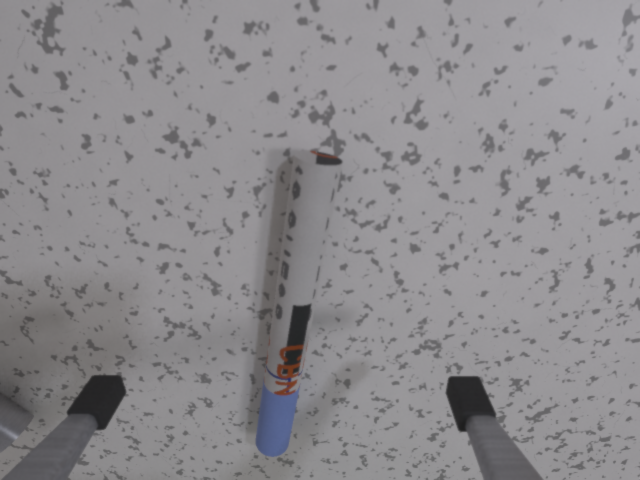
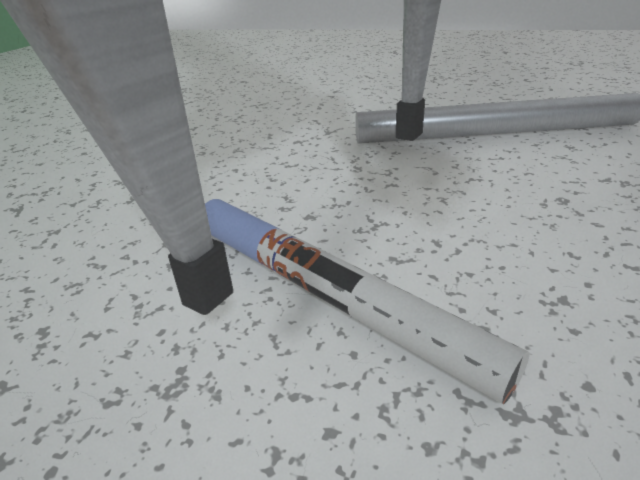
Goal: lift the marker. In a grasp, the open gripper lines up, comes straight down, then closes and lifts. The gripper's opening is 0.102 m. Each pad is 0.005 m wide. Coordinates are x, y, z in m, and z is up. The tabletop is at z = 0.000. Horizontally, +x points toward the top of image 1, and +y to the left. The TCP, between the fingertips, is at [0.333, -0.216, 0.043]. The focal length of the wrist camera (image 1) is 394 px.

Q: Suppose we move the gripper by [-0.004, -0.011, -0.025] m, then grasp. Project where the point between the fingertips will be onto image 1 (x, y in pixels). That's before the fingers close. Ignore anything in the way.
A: [320, 340]

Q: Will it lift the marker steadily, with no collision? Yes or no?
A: No

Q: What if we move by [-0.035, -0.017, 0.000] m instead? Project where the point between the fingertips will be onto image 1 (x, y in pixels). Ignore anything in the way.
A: [336, 457]

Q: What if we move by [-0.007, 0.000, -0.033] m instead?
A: [293, 334]

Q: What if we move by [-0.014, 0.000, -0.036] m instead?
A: [294, 341]
